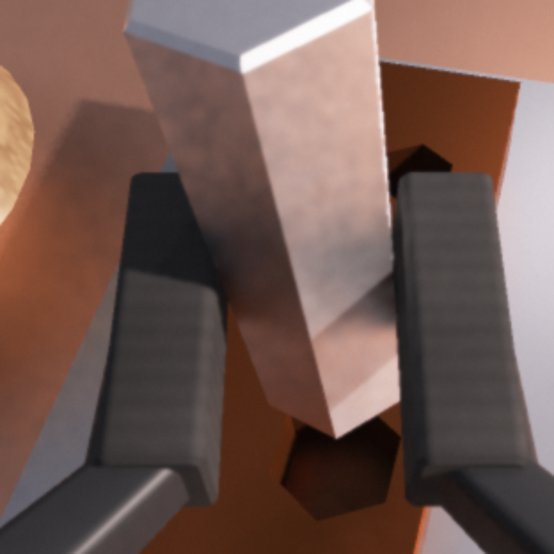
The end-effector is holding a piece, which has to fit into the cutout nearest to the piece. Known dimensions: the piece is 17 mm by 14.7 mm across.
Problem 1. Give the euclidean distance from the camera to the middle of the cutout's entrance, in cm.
12.0 cm
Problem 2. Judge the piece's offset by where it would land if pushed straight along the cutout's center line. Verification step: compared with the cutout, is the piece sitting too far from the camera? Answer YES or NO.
YES
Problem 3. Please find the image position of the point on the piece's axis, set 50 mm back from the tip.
(261, 29)
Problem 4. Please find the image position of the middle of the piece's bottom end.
(335, 369)
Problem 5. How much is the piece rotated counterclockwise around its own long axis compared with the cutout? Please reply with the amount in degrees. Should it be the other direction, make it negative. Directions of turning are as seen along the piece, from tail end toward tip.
16
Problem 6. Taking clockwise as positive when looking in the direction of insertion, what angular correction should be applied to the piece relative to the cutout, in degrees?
16°
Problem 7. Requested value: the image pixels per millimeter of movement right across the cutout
7.5
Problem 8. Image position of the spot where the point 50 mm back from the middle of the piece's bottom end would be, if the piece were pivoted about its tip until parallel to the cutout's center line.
(289, 41)
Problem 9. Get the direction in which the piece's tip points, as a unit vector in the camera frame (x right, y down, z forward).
[0.12, 0.54, 0.83]
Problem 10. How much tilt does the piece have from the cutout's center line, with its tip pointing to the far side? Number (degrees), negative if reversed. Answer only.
-2
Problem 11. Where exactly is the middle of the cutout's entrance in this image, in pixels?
(335, 454)
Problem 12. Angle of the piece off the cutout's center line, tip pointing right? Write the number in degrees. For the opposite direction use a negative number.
2
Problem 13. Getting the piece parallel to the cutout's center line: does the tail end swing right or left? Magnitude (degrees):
right, 2 deg
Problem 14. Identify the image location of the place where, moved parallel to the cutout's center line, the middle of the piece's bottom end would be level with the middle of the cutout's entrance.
(345, 439)
